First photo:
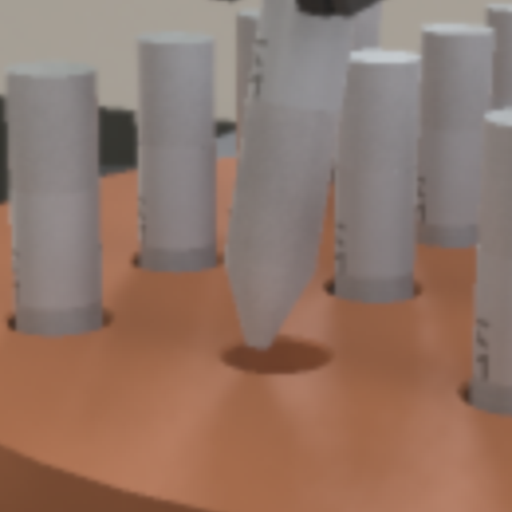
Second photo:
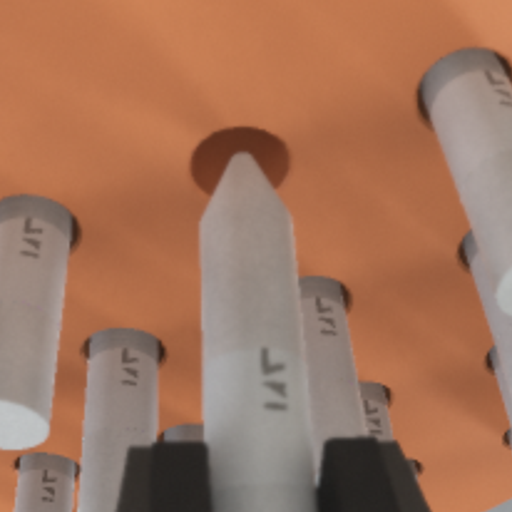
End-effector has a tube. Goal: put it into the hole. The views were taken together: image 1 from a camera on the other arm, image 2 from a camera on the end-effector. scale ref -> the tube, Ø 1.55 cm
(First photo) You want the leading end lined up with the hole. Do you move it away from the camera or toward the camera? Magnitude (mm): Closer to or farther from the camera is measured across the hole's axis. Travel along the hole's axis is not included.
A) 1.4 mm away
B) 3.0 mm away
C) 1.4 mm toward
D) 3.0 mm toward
B
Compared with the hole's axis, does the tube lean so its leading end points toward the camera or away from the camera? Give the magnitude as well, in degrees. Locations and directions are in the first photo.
Toward, 7°
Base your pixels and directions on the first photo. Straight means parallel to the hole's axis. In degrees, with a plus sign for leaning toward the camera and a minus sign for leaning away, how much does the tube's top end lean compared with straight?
-7°
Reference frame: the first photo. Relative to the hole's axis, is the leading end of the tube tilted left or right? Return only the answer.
Left
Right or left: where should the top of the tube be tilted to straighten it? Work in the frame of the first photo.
left
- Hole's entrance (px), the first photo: [276, 354]
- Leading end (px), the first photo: [257, 345]
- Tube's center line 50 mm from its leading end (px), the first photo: [302, 49]
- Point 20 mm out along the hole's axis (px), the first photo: [277, 241]
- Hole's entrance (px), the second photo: [240, 168]
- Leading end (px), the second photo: [242, 159]
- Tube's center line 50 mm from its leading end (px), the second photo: [257, 425]
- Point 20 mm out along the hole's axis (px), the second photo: [247, 247]
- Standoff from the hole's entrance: 2.6 mm
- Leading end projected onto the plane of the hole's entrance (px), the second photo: [241, 150]
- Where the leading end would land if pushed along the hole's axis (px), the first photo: [257, 359]
